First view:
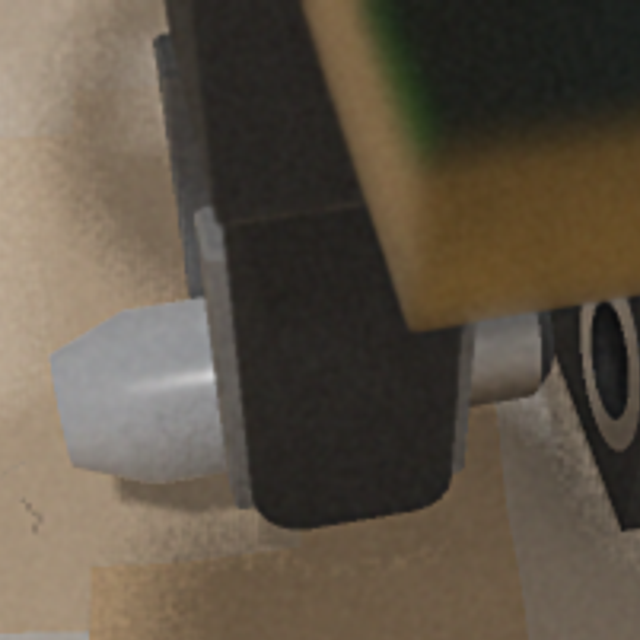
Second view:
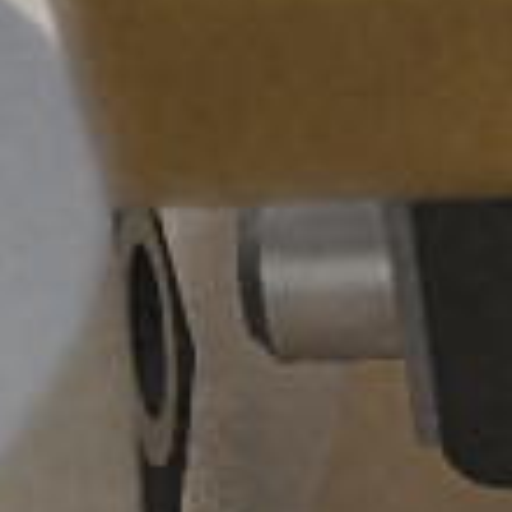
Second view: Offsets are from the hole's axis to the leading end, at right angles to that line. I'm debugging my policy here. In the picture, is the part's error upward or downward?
Upward
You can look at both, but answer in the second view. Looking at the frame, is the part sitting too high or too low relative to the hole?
Too high
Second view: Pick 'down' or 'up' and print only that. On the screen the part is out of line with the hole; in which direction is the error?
up
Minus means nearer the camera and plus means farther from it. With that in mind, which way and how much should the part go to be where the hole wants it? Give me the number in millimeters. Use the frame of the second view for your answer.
+3.6 mm
